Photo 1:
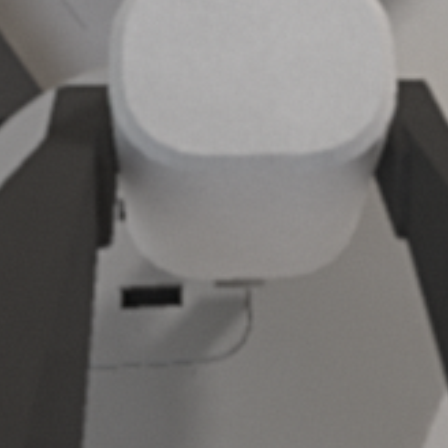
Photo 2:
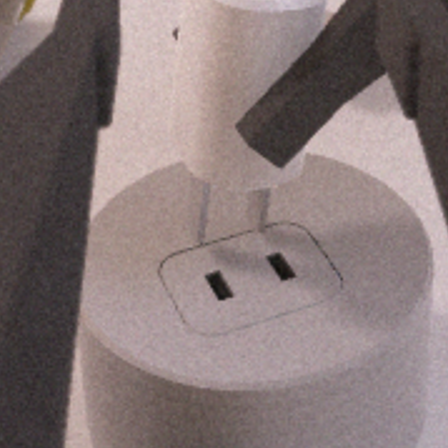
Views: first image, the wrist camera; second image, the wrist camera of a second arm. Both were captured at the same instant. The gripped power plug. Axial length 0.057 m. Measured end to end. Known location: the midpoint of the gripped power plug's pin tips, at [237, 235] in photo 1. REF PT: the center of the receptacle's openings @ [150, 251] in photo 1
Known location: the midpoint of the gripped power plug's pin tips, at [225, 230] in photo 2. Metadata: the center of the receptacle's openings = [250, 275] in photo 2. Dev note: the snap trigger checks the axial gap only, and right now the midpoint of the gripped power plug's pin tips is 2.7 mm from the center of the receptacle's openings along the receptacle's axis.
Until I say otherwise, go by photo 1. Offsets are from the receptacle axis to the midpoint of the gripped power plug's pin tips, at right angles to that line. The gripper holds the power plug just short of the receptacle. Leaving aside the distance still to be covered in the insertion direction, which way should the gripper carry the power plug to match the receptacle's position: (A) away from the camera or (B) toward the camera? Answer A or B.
B

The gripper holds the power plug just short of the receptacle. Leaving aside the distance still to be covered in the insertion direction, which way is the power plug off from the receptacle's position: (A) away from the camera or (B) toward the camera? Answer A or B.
A

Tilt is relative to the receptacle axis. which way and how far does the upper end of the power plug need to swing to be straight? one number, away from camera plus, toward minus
+8°

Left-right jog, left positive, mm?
11.4 mm
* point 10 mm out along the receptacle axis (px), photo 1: [148, 217]
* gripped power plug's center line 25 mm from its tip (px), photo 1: [243, 170]
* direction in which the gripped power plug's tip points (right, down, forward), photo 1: [-0.08, 0.42, 0.91]
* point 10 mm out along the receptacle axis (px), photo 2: [248, 234]
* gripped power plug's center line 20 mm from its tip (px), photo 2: [235, 144]
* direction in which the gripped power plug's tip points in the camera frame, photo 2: [-0.13, 0.91, 0.40]
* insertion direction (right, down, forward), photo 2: [0.01, 0.89, 0.45]
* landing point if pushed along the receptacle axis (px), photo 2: [225, 241]
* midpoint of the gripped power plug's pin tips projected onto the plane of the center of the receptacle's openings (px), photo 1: [237, 244]
